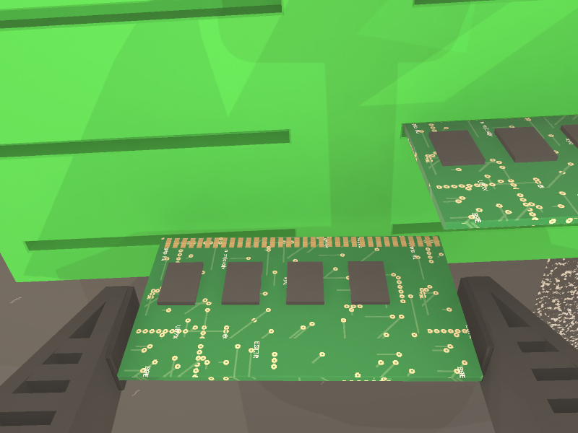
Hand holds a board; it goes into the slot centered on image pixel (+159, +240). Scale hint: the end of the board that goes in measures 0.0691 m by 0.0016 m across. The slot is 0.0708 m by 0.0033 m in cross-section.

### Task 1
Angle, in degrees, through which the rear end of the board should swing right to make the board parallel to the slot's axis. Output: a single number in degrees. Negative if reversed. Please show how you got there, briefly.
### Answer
Leading end at (299, 238)
30 mm back along its center line: (298, 336)
If it were straight, that would be at (302, 333)
The difference has a component of 3.6 px left
At about 4.84 px/mm, that's 3.6 / 4.84 = 0.7 mm
Its rear end leans asin(0.7 / 30) = 1° that way, so its leading end points right
Answer: +1

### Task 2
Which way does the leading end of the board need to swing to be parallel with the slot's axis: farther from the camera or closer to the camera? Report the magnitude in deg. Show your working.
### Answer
If it were straight, the board would be seen about 40° from end-on
It's seen about 42° from end-on
Its rear end leans 42 - 40 = 2° farther from the camera, so its leading end points closer to the camera
Answer: 2 degrees farther

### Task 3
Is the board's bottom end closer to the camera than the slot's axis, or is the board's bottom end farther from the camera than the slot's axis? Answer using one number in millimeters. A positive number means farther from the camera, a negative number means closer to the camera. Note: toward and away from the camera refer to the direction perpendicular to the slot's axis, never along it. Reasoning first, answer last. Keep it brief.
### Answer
Leading end at (299, 238), slot at (159, 240)
Gap along the axis ≈ 4.0 mm
Pushed straight in, it lands at (298, 228)
Its miss has a component of 30.0 px closer to the camera
Scale that way ≈ 2.95 px/mm
Offset = 30.0 / 2.95 = 10.2 mm
Answer: -10.2

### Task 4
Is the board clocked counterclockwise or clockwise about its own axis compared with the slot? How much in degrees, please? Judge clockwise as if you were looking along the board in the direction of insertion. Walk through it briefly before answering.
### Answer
Across its leading end, its midline runs from (167, 239) to (432, 237)
Matched to the slot, that would run from (168, 241) to (433, 235)
So it's rolled about 1° clockwise
Answer: 1 degree clockwise
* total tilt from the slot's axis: 2 degrees
